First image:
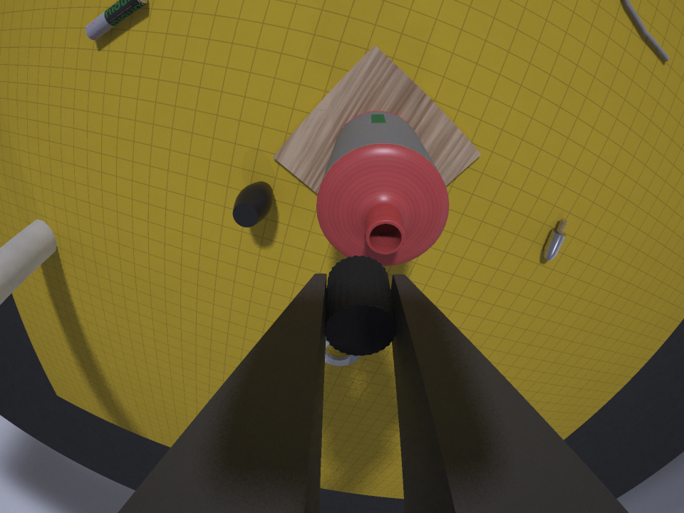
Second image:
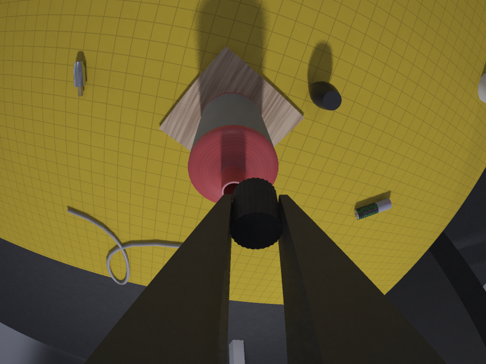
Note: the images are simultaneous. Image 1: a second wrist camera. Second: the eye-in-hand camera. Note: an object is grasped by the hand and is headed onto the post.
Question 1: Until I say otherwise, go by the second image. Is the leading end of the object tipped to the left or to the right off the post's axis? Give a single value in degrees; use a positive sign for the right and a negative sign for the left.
3
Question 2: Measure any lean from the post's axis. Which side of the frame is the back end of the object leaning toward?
Left
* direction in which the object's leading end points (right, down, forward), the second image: [0.01, -0.54, 0.84]
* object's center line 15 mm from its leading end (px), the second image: (255,217)
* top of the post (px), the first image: (385,238)
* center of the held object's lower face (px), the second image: (254,196)
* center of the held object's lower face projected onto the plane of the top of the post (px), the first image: (359,256)
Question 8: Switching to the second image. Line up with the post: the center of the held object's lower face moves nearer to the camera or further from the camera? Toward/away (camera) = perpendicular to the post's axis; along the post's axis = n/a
further
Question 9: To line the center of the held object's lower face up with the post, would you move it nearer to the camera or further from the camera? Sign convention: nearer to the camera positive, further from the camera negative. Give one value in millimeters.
-7.3
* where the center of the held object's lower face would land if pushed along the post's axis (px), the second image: (251,178)
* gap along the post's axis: 15.1 mm
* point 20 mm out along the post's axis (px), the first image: (388,270)
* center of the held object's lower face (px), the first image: (358,281)
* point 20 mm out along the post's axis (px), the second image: (235,217)
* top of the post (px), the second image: (234,192)
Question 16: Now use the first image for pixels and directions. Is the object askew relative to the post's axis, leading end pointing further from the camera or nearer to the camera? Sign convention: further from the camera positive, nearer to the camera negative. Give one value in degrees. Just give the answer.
-1
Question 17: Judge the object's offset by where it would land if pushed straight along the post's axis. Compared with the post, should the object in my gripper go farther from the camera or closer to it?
It should go closer to the camera.
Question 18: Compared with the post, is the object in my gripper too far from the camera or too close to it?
It's too far from the camera.
